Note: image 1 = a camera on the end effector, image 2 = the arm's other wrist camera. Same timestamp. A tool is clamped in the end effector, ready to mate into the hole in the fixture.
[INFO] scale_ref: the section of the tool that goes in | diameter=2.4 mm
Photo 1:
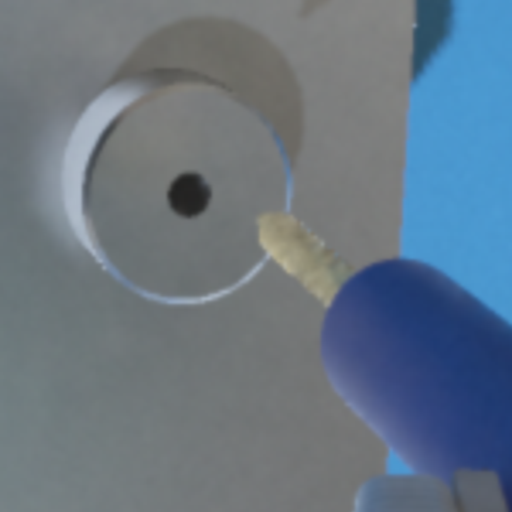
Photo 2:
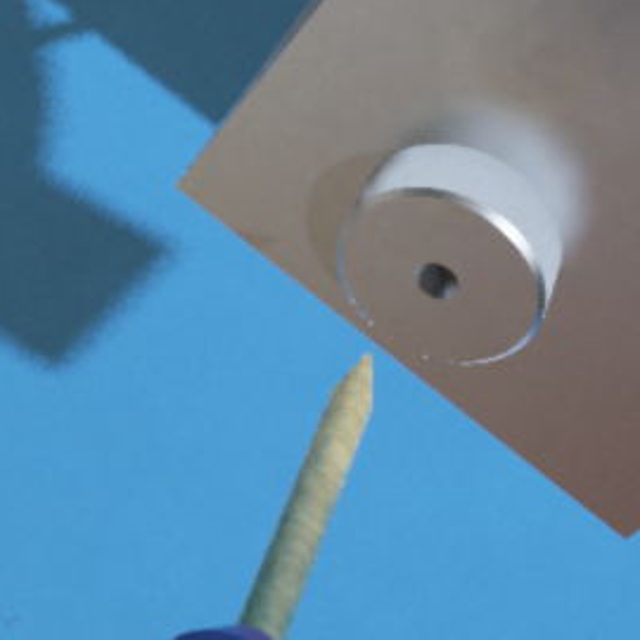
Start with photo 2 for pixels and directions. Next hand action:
Swing the tool's back end 3° left, pivoting on its leading end. Move the tool 1.8 mm right. Then guide it straight in.
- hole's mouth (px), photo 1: [189, 194]
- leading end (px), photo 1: [261, 217]
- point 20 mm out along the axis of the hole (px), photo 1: [307, 290]
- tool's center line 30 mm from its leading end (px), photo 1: [464, 398]
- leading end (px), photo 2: [369, 355]
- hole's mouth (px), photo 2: [437, 281]
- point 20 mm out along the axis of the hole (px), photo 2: [329, 529]
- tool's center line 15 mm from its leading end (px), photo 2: [286, 566]
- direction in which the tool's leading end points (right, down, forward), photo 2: [0.33, -0.45, 0.83]
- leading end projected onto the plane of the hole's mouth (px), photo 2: [408, 270]
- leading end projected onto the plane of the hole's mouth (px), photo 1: [217, 183]

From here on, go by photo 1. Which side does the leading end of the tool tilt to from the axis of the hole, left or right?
right

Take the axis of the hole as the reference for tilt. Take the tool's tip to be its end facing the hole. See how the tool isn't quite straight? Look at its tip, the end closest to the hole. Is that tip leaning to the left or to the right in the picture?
Right
